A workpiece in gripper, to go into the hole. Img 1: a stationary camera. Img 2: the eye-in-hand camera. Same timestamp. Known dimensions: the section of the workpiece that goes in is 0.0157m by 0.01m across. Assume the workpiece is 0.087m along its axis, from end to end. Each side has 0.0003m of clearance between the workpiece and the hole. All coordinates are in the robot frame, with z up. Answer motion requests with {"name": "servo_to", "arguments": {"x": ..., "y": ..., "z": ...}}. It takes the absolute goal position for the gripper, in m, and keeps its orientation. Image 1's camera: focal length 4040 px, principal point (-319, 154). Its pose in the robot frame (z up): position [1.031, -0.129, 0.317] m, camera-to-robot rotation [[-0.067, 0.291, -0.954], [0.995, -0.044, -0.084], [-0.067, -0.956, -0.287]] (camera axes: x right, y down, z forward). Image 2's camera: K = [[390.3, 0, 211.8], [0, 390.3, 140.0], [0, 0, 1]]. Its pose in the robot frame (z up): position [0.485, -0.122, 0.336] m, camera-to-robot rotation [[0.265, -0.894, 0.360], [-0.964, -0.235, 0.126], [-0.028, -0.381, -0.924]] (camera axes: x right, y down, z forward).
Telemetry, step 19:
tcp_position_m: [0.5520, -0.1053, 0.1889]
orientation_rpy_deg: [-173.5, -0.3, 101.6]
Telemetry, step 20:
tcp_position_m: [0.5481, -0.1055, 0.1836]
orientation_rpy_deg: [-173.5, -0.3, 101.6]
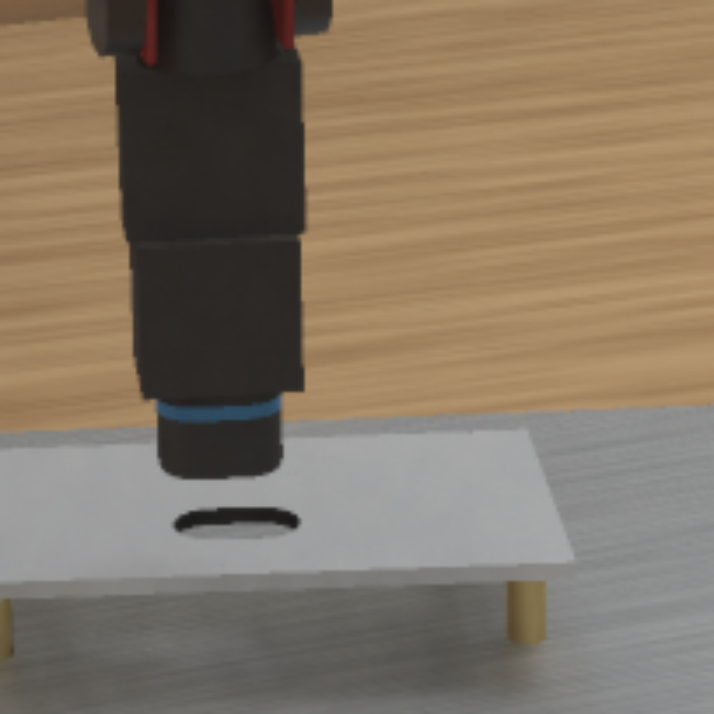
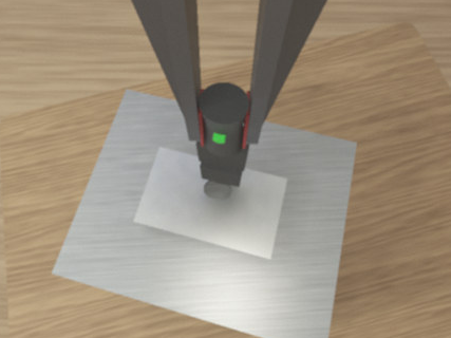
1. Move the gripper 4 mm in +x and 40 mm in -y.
{"name": "servo_to", "arguments": {"x": 0.5521, "y": -0.1455, "z": 0.1836}}

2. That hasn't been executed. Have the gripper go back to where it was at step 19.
{"name": "servo_to", "arguments": {"x": 0.5520, "y": -0.1053, "z": 0.1889}}
